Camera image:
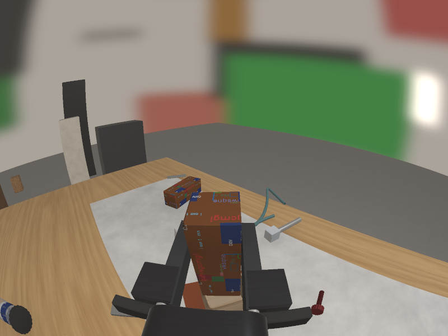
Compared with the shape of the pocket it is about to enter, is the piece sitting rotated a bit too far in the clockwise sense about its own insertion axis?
Yes
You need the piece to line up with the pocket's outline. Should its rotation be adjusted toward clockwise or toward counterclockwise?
It should be adjusted toward counterclockwise.
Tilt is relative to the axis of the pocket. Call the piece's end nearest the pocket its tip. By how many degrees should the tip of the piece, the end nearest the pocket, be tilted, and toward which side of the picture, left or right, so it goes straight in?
3° to the left
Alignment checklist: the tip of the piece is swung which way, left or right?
right
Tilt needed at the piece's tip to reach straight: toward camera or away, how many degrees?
Toward, 5°
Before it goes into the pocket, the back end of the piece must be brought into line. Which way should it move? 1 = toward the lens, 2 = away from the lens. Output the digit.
2
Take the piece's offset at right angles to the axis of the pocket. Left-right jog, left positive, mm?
-2.3 mm
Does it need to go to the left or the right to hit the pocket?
right
